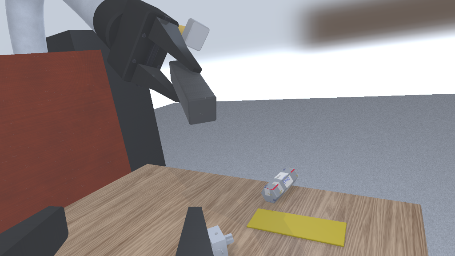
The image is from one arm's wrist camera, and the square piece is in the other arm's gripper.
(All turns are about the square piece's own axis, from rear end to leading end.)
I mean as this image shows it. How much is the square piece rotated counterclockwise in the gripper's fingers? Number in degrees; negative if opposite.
29
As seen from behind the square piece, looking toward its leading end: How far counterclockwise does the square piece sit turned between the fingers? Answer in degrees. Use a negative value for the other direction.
-29
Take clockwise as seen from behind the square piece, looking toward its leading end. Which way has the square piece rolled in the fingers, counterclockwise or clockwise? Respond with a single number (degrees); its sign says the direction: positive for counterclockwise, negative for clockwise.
-29
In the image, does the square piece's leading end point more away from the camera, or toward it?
Toward
